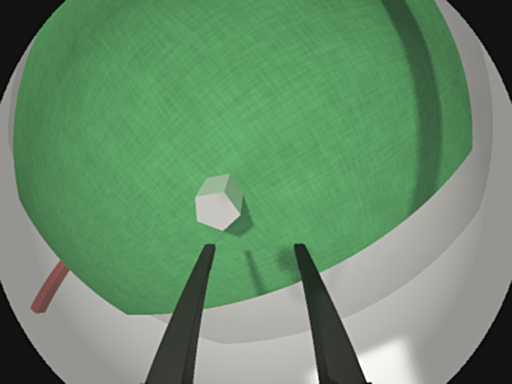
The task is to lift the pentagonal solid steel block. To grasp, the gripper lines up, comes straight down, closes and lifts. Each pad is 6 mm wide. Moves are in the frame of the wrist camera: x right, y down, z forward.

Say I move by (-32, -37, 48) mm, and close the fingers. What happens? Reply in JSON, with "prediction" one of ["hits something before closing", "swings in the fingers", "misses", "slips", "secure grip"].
{"prediction": "secure grip"}

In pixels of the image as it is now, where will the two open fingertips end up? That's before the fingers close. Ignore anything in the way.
(196, 196) and (254, 196)

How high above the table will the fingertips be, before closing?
22 mm
